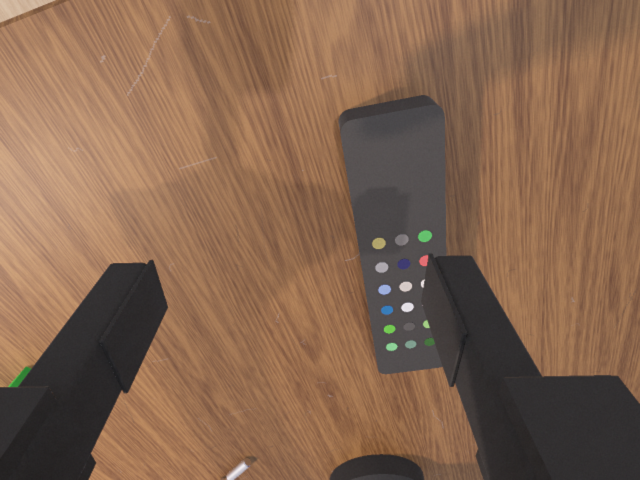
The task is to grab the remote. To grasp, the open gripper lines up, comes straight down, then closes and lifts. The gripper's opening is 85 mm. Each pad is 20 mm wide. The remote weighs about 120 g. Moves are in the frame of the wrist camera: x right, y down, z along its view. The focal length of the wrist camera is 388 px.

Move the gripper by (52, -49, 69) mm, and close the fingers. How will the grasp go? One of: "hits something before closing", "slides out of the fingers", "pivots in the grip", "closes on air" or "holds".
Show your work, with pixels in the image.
Open fingertips: (321, 171) and (490, 167)
Their height above the table: 6 mm
Way in: clear.
The fingers overlap it by 13 mm from their tips.
Width at the pads: 47 mm
Once gripped, the pads press on it about 5° from head-on.
Weight: about 120 g
Center of mass: (401, 259), 54 mm horizontally from the middle of where it's gripped
The pads can hold that.
Answer: holds

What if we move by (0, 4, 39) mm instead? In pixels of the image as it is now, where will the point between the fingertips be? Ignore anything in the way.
(299, 279)

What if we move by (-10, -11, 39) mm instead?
(274, 244)
